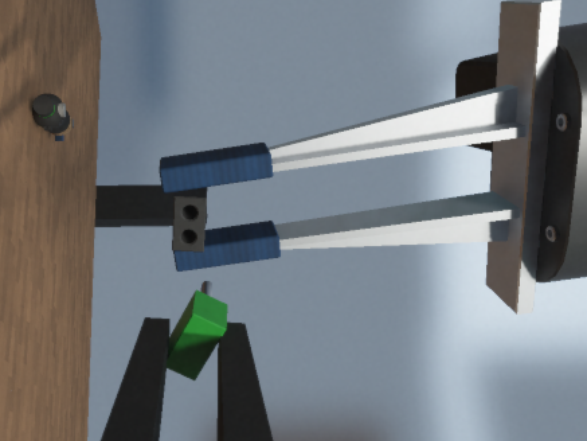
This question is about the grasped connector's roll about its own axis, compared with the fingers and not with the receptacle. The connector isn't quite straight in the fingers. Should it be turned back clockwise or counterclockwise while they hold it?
It should be turned back counterclockwise, 23.4 degrees.
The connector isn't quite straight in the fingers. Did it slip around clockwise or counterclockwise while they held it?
It slipped around clockwise, 23.4 degrees.
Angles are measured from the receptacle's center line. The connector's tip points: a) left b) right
b
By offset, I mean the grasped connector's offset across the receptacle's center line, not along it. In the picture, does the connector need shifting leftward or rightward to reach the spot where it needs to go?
It needs shifting leftward.
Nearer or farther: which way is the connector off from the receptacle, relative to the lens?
Farther
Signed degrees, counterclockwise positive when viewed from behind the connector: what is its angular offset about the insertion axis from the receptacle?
-23.4
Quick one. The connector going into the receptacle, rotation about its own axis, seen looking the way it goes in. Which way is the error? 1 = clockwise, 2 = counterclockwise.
1
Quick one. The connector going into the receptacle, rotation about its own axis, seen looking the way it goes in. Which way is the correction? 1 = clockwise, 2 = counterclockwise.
2
